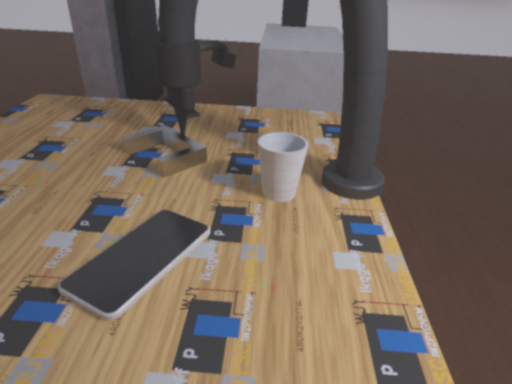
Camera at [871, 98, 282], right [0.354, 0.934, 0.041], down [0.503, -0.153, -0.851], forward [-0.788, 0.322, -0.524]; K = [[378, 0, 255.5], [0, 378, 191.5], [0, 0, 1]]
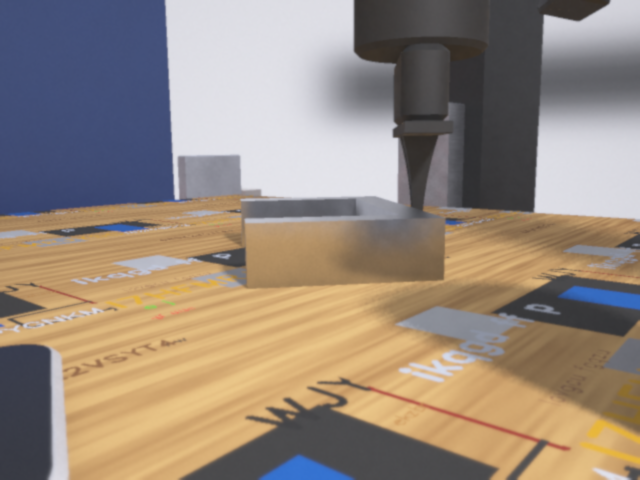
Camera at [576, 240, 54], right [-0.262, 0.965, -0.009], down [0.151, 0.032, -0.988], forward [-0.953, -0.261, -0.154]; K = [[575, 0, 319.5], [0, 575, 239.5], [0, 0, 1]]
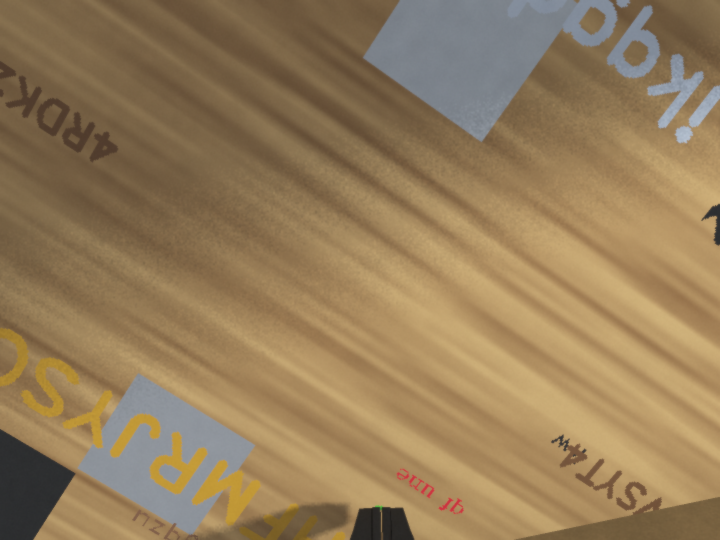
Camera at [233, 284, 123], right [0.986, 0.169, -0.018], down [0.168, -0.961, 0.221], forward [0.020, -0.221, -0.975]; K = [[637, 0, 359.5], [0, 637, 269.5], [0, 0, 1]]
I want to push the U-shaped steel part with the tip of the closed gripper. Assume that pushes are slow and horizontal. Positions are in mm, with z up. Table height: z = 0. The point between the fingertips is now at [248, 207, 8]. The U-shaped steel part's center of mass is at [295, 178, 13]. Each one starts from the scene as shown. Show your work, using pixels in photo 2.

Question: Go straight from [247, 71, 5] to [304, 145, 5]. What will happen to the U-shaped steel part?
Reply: Center of mass: [347, 232]
Path: [200, 229] to [281, 247]
Looking along the push, its line passes 27 mm right of the center of mass.
The fingertip meets that side 62° from head-on, so it slides along it, and the force ends up near the center of mass.
Answer: It slides along with almost no turn.

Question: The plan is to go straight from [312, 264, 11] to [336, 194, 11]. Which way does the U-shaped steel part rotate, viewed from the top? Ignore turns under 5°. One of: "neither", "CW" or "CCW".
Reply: Center of mass: [347, 232]
Path: [531, 247] to [363, 250]
Looking along the push, its line passes 43 mm left of the center of mass.
Pushing on the left turns it clockwise.
Answer: CW

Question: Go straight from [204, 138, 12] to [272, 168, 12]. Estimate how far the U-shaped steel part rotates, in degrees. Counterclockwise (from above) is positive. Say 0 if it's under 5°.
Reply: Center of mass: [347, 232]
Path: [319, 213] to [340, 227]
Looking along the push, its line passes 1 mm left of the center of mass.
That leaves almost no lever to turn it.
Answer: 0

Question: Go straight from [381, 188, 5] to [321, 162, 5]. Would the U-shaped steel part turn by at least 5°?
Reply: Center of mass: [347, 232]
Path: [325, 287] to [303, 255]
Looking along the push, its line passes 25 mm left of the center of mass.
Pushing on the left turns it clockwise.
Answer: Yes.
